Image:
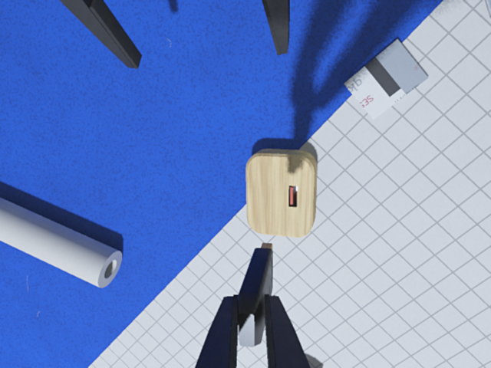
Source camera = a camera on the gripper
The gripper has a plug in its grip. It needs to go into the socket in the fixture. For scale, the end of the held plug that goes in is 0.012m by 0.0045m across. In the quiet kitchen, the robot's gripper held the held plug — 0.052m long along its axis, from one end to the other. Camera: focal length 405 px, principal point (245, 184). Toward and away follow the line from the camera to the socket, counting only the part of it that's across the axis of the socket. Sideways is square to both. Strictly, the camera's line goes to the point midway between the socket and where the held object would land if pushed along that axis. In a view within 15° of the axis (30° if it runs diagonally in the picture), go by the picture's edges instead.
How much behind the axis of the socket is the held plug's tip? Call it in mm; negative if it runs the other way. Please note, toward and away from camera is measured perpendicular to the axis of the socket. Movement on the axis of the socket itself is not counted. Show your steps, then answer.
Tip at (267, 255), socket at (292, 196)
Gap along the axis ≈ 55.1 mm
Pushed straight in, it lands at (291, 211)
Its miss has a component of 13.5 px away from the viewer
Scale that way ≈ 1.69 px/mm
Offset = 13.5 / 1.69 = 8.0 mm
Answer: 8.0

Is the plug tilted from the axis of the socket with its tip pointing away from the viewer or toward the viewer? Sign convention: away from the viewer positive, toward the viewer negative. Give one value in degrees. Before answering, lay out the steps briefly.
If it were straight, the plug would be seen about 30° from end-on
It's seen about 27° from end-on
Its rear end leans 30 - 27 = 3° toward the viewer, so its tip points away from the viewer
Answer: 3

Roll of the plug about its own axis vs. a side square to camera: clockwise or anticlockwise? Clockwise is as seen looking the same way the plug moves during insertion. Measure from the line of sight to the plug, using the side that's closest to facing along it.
Anticlockwise

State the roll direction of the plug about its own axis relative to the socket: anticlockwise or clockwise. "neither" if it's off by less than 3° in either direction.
neither
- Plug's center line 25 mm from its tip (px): (259, 285)
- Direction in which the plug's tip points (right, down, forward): [0.17, -0.28, 0.94]
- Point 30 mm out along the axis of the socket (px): (281, 215)
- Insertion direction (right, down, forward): [0.29, -0.28, 0.91]
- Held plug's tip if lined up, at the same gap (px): (268, 236)
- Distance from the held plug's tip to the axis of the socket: 8.8 mm
